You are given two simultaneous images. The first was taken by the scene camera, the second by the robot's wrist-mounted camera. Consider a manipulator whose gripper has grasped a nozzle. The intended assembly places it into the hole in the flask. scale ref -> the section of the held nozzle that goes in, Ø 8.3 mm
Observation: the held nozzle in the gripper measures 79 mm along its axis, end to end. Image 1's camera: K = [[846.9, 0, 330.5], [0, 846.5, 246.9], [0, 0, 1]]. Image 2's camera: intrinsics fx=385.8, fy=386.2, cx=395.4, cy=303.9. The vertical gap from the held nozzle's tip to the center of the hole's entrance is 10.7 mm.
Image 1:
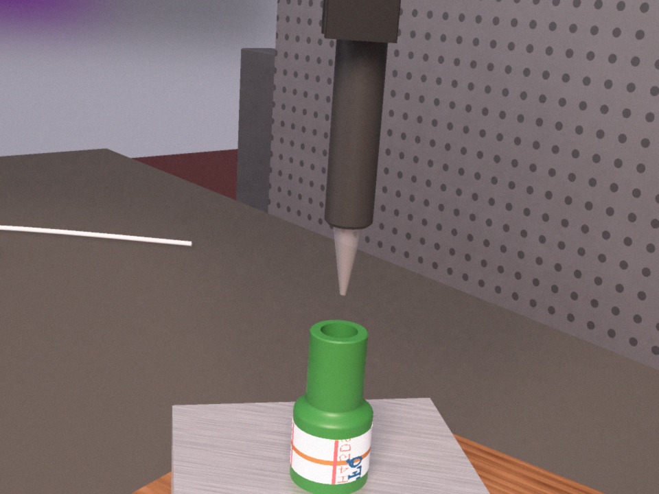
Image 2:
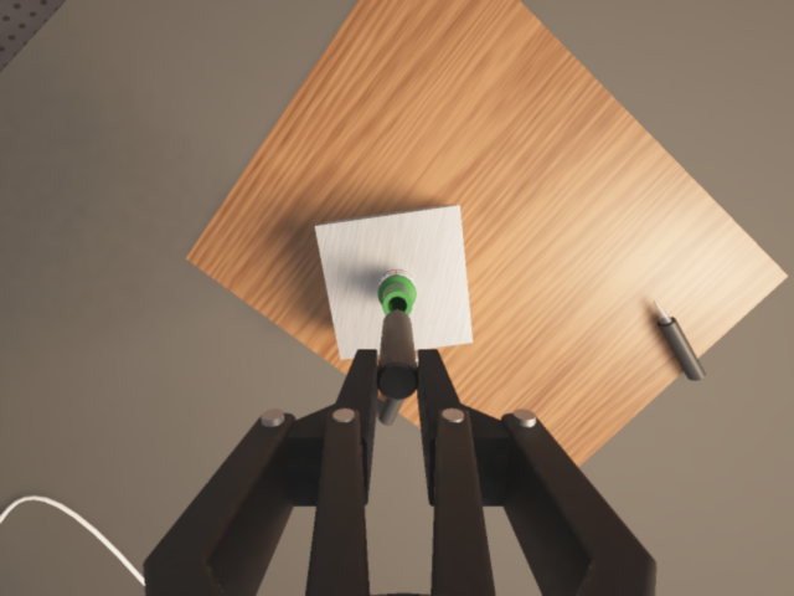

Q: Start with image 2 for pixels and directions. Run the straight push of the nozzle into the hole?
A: Yes. It's lined up and straight, so push it straight in.
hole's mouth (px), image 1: (339, 330)
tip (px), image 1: (342, 294)
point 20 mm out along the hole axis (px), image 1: (344, 262)
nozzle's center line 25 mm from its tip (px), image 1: (349, 206)
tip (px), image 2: (396, 311)
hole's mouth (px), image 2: (397, 305)
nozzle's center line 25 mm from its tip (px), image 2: (397, 326)
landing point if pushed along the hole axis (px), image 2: (396, 305)
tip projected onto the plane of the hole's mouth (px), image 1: (340, 330)
